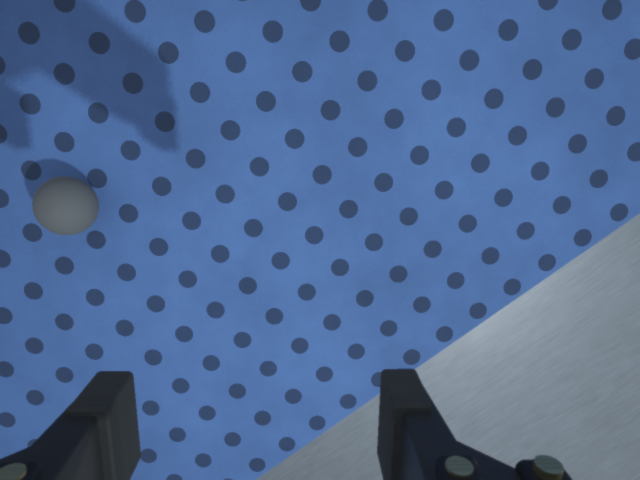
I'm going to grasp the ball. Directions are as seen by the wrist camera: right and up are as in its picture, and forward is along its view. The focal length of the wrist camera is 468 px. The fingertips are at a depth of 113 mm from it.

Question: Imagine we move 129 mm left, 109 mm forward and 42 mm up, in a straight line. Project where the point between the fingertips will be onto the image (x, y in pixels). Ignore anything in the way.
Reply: (16, 240)

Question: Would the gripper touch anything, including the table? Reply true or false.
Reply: false
